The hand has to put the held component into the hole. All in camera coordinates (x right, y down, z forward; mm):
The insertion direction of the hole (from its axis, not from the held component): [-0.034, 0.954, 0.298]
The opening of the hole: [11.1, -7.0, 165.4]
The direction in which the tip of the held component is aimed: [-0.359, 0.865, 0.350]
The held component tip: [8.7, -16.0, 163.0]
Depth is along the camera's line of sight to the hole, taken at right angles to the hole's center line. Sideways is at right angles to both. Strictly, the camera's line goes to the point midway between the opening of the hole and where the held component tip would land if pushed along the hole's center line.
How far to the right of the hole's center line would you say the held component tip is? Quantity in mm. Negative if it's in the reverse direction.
-3

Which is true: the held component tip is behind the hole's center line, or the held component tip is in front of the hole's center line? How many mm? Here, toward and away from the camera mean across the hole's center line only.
0 mm

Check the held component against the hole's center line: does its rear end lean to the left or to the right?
right

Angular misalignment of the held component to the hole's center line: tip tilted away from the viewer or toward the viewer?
away
